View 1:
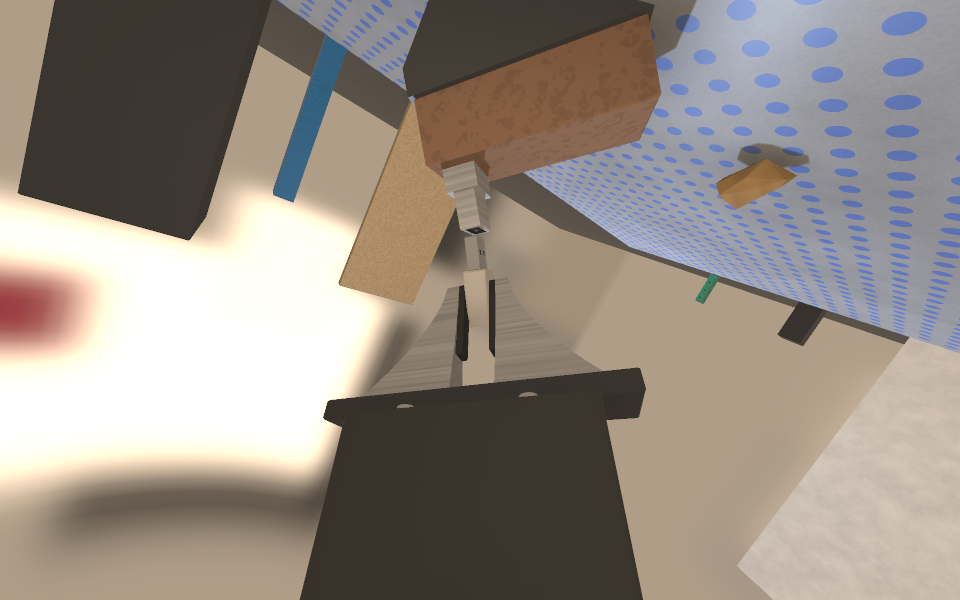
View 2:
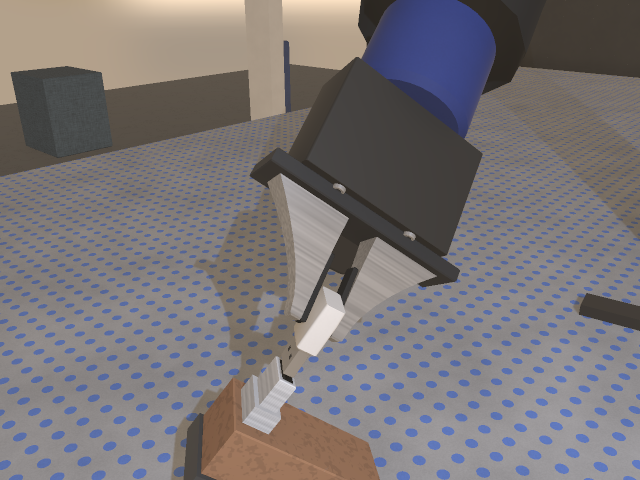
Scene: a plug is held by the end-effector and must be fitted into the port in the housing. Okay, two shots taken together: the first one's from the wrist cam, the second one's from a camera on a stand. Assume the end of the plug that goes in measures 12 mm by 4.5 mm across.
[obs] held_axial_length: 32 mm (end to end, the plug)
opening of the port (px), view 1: [476, 230]
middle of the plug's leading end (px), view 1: [474, 238]
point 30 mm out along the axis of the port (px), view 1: [490, 311]
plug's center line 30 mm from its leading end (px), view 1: [483, 318]
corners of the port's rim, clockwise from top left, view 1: [465, 230], [477, 227], [486, 231], [475, 234]
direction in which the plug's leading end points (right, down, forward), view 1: [-0.11, -0.99, -0.05]
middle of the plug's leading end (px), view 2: [286, 366]
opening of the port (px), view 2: [286, 371]
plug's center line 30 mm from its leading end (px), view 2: [331, 303]
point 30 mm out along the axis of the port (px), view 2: [334, 311]
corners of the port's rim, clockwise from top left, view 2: [279, 358], [289, 364], [293, 384], [282, 378]
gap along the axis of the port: 2.3 mm
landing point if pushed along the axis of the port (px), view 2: [283, 370]
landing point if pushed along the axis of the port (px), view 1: [473, 231]
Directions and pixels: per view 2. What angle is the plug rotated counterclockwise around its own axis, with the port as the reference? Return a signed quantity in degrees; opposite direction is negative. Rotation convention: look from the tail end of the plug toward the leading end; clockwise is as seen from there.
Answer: -2
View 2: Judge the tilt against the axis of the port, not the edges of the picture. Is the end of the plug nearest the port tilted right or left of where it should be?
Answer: right
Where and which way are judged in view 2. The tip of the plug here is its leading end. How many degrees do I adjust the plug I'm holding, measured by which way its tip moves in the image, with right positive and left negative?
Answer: -3°
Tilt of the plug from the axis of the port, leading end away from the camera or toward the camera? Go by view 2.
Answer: away
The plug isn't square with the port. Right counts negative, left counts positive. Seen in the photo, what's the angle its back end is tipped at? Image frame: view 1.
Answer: 3°
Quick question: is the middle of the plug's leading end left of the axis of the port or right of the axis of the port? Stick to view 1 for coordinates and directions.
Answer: left
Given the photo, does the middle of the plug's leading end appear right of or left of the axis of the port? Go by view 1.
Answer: left
